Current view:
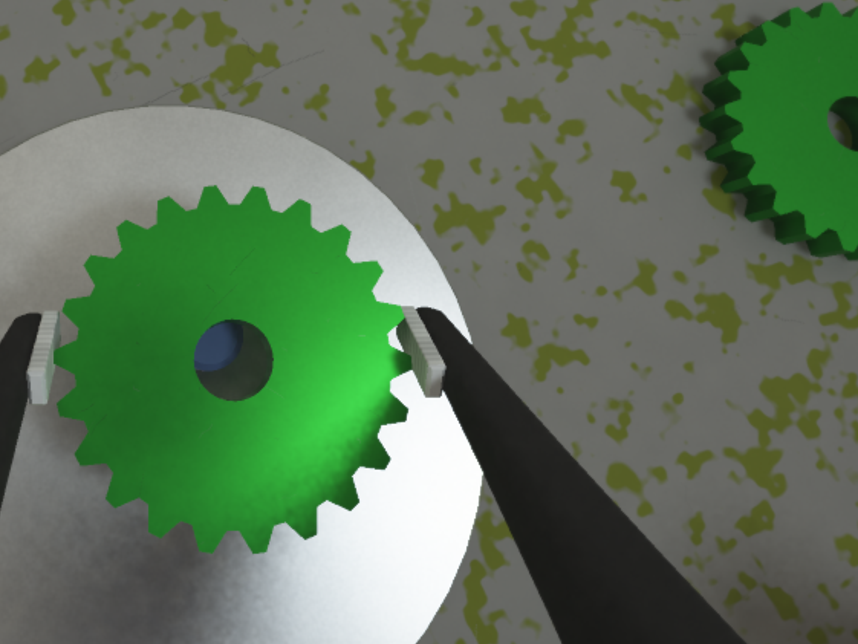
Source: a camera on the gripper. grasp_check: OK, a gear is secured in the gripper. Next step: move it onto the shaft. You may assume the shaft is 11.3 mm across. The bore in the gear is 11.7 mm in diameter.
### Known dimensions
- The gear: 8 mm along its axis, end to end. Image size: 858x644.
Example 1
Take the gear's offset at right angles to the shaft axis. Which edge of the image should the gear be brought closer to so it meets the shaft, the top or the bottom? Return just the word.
top
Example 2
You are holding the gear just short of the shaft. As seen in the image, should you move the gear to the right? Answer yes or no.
No
